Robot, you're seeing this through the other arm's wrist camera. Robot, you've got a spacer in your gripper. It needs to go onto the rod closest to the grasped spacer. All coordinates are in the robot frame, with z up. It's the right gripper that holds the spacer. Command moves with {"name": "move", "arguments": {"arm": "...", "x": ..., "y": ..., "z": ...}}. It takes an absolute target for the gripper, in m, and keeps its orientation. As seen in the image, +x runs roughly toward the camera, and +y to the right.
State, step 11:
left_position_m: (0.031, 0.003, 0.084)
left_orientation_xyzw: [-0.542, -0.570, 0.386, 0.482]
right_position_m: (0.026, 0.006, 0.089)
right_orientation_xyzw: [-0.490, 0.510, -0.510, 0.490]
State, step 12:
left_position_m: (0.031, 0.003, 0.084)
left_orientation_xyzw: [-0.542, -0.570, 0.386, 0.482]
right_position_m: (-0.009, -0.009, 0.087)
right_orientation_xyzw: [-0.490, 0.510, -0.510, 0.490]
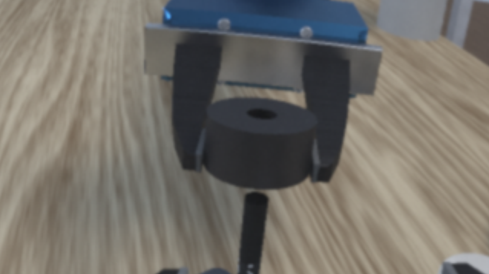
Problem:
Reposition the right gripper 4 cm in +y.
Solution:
{"name": "move", "arguments": {"arm": "right", "x": -0.009, "y": 0.031, "z": 0.087}}

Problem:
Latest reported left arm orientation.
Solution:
[-0.542, -0.570, 0.386, 0.482]
